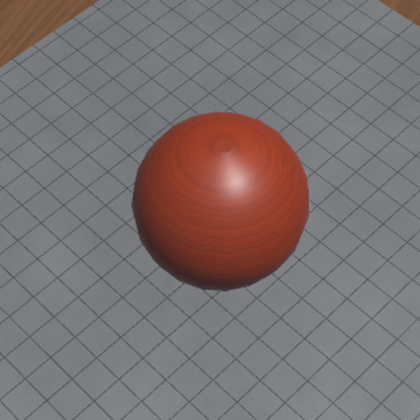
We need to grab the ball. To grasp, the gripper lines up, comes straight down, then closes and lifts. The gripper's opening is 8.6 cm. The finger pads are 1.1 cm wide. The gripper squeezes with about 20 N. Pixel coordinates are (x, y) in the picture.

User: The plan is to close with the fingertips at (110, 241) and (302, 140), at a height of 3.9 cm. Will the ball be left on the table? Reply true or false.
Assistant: false
